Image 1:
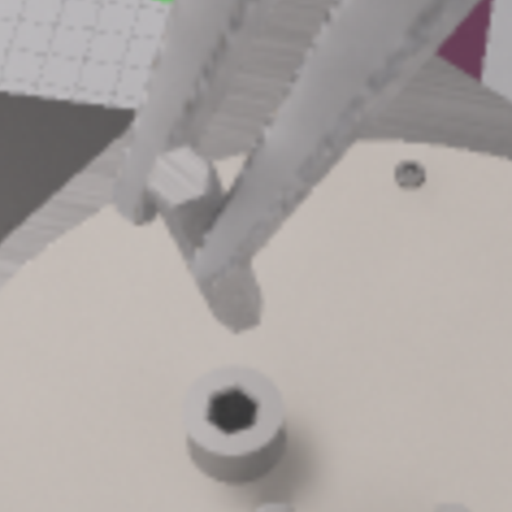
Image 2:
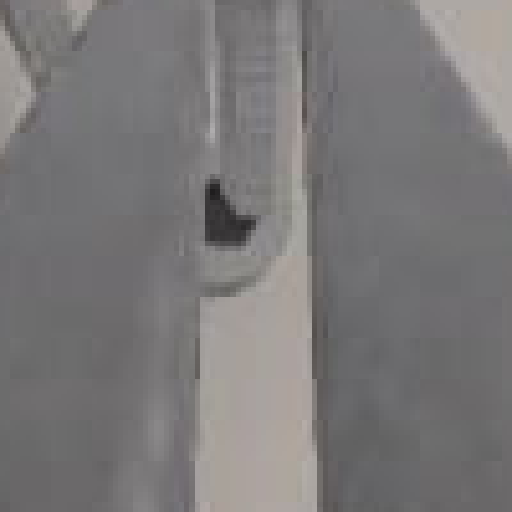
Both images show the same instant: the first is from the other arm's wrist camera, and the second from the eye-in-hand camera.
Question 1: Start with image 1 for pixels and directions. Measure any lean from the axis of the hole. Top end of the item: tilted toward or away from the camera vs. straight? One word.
toward
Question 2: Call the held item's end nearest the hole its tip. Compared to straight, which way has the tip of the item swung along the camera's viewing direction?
Away from the camera
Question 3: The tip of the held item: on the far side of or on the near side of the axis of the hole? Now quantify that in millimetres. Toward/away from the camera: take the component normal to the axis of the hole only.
2.1 mm to the far side
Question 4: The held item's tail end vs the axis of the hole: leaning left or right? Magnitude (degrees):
5.2° left
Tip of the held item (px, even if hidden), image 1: (239, 309)
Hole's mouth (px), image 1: (232, 409)
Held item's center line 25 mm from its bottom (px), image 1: (215, 254)
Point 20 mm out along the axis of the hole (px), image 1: (224, 336)
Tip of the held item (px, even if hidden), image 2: (256, 191)
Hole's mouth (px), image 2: (223, 211)
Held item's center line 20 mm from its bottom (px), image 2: (256, 81)
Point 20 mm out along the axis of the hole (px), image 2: (252, 166)
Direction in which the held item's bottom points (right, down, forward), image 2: [0.00, 0.61, 0.80]
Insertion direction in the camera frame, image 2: [-0.16, 0.36, 0.92]
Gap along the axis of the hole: 22.8 mm
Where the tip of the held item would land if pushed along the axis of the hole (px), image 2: (221, 241)
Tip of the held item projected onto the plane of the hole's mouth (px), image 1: (247, 395)
